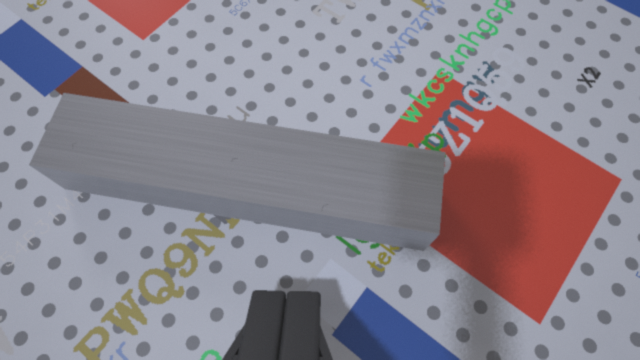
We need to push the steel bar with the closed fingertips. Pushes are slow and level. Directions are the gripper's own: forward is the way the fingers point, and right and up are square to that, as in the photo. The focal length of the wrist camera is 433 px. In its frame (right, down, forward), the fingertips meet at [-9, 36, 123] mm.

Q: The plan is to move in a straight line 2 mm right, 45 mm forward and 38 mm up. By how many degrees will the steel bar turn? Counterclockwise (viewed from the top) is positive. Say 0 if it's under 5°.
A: 31
